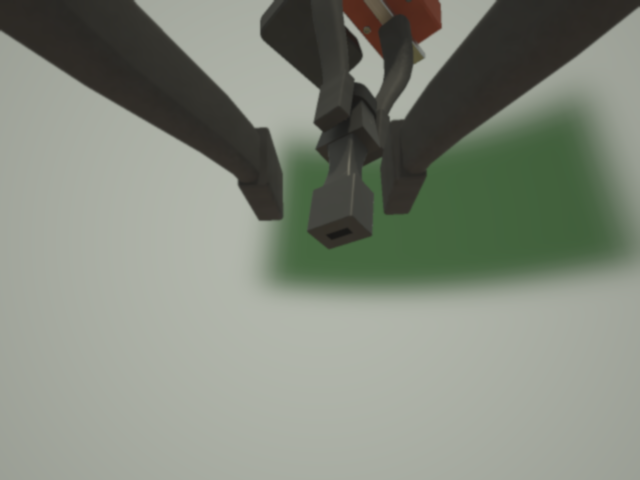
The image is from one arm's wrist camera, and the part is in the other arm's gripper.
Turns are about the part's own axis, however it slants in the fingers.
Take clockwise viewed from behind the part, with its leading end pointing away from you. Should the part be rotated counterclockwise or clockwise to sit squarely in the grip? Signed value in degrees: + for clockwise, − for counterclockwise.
6
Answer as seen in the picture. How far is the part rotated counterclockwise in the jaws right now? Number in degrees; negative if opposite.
-6
